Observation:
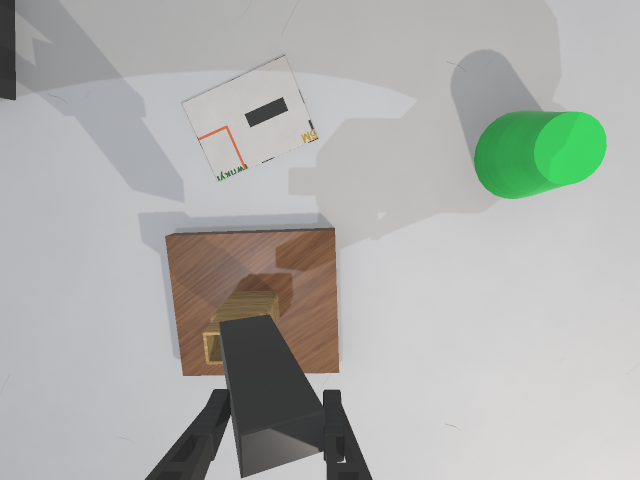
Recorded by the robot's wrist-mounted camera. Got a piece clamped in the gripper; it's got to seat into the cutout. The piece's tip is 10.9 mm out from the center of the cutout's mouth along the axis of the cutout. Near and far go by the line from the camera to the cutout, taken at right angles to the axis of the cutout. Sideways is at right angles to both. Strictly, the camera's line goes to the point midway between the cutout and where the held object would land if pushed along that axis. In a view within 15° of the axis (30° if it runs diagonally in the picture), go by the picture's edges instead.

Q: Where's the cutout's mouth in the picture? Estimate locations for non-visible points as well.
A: (231, 348)

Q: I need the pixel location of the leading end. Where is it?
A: (245, 330)

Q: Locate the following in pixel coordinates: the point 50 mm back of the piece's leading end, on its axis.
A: (267, 394)

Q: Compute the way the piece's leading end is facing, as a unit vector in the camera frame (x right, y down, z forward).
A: [-0.36, -0.16, 0.92]

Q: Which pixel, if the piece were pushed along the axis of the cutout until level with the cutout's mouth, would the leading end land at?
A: (250, 320)

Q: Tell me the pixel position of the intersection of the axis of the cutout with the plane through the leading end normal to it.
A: (224, 359)

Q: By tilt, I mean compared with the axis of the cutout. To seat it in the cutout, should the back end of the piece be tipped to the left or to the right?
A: left

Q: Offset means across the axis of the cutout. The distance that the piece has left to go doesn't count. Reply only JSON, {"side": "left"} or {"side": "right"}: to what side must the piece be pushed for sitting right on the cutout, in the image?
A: {"side": "left"}

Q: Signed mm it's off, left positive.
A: -2 mm

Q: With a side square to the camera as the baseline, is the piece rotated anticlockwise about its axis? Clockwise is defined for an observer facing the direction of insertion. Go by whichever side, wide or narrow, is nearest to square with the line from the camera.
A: no

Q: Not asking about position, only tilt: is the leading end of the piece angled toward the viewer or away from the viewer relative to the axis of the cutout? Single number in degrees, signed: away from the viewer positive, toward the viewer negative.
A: 12.4

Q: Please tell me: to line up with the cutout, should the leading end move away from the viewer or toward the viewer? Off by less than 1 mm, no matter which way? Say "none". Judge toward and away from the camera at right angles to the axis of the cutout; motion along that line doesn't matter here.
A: away

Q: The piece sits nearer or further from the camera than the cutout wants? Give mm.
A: Nearer, 19 mm.
